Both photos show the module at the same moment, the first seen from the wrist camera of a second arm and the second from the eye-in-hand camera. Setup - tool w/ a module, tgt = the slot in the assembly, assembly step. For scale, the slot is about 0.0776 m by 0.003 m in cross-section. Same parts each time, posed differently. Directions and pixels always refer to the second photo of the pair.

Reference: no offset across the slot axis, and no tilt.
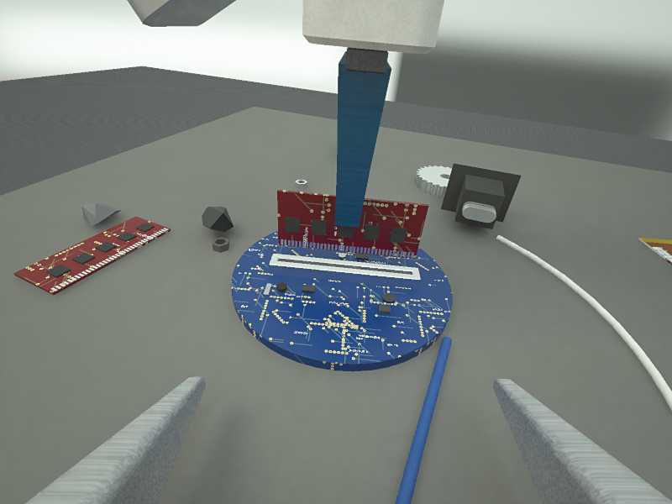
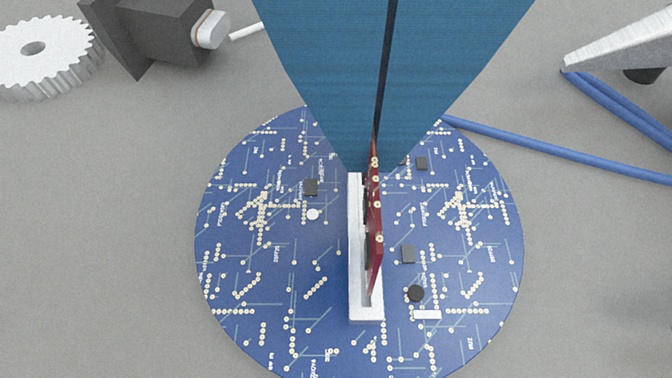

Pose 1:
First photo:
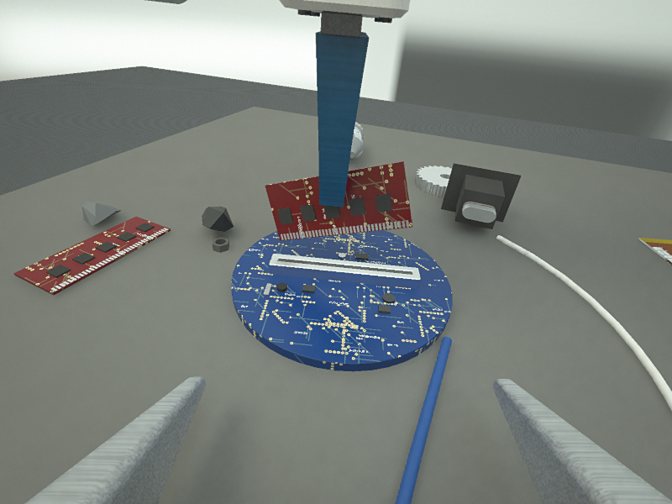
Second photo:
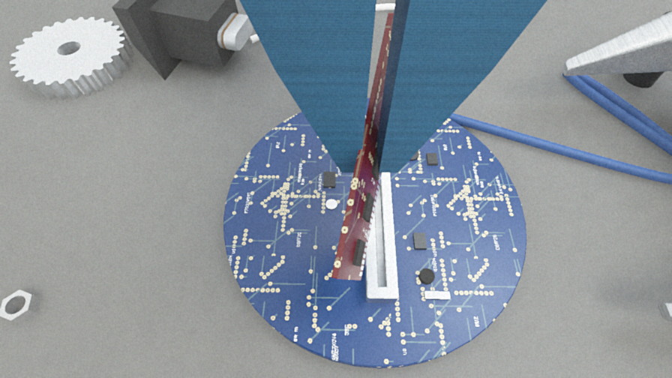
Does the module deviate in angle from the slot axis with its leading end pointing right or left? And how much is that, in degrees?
10.0° right

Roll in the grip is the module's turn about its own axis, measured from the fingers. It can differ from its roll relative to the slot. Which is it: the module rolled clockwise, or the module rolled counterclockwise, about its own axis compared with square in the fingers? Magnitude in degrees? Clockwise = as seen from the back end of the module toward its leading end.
12.5° clockwise

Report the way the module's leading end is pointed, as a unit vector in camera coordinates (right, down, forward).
[0.23, 0.24, 0.94]

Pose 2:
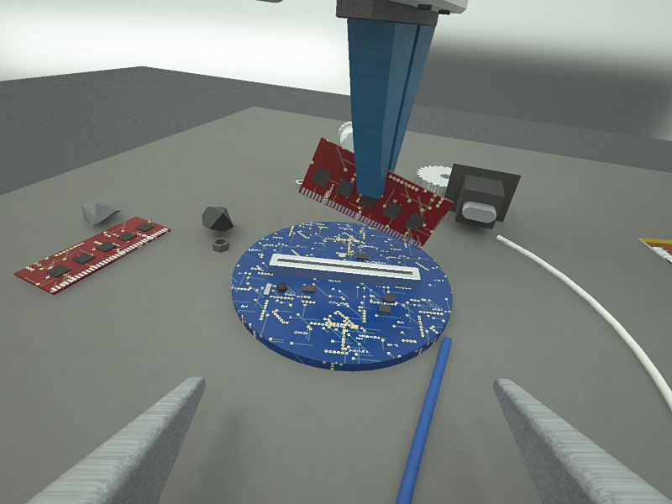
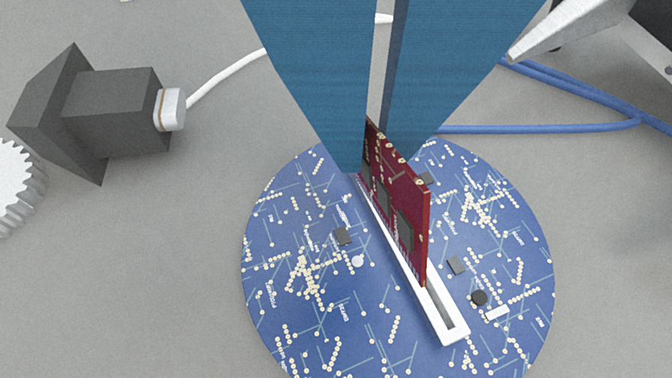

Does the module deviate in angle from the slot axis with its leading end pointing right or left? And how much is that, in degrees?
12.1° right

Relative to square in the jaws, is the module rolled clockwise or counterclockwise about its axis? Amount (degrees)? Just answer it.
17.0° counterclockwise

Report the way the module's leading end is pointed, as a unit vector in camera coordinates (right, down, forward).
[0.12, 0.76, 0.64]

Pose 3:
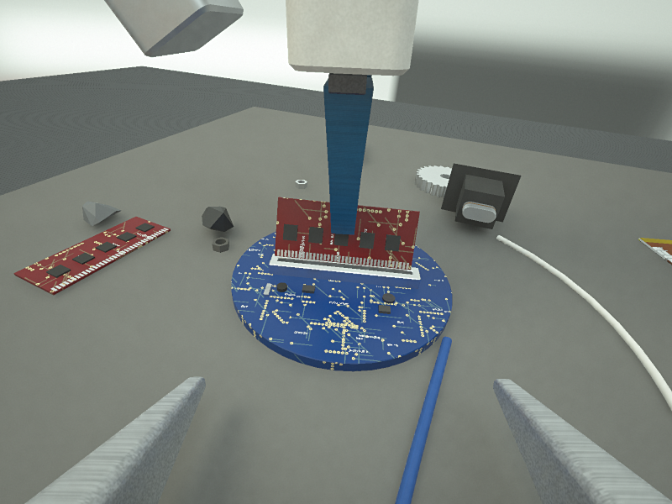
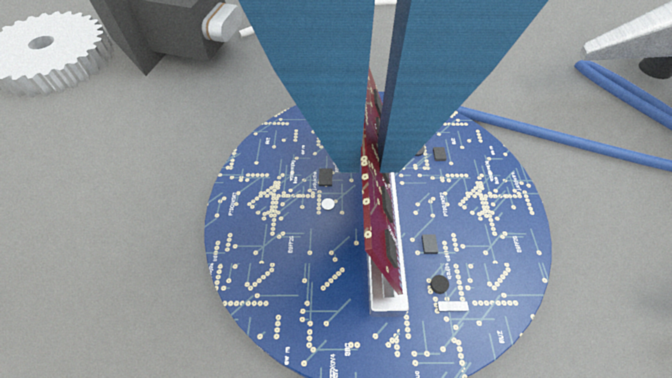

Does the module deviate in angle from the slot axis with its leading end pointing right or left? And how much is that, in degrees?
20.1° right

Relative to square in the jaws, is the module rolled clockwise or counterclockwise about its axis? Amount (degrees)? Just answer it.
0.0°

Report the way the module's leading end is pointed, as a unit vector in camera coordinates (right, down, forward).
[0.34, 0.52, 0.78]
